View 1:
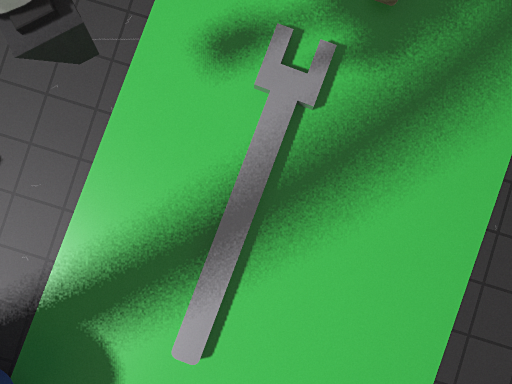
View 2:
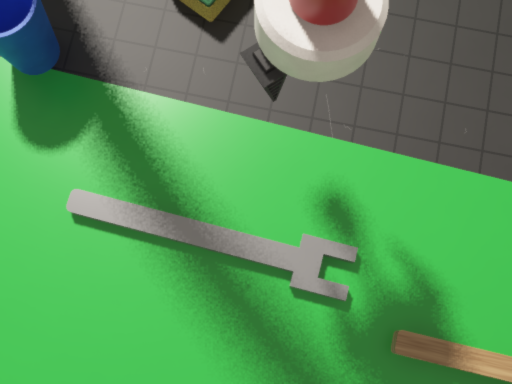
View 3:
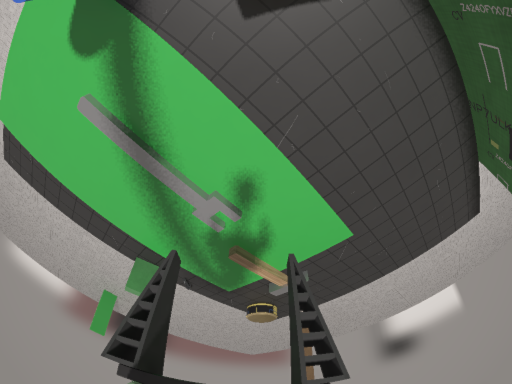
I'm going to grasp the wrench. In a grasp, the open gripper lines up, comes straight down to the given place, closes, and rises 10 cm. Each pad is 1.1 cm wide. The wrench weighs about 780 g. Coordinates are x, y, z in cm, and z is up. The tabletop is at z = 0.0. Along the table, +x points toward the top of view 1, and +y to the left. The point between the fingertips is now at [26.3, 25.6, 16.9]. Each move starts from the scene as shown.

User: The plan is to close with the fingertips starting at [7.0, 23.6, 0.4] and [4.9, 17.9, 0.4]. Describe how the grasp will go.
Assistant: It swings in the fingers, since they grip too far from its center of mass.

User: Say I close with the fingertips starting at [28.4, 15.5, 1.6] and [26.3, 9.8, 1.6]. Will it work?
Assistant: No

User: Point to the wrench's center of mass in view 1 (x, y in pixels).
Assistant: [251, 180]

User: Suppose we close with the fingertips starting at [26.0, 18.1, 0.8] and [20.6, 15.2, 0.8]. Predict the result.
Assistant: A finger hits the wrench on the way in.

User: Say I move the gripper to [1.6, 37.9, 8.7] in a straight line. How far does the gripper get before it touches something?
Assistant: About 23.5 cm

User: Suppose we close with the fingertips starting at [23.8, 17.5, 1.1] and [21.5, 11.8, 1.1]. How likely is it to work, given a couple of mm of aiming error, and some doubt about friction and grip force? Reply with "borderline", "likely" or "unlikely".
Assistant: borderline

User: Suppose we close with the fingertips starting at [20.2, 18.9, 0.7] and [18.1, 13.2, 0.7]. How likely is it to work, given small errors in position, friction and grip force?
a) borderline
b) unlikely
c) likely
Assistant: c

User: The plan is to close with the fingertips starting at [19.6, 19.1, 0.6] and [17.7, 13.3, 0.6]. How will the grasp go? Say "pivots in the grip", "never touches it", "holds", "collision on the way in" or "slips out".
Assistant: holds

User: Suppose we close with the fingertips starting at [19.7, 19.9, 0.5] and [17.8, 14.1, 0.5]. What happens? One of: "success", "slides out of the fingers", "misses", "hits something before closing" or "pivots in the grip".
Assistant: success
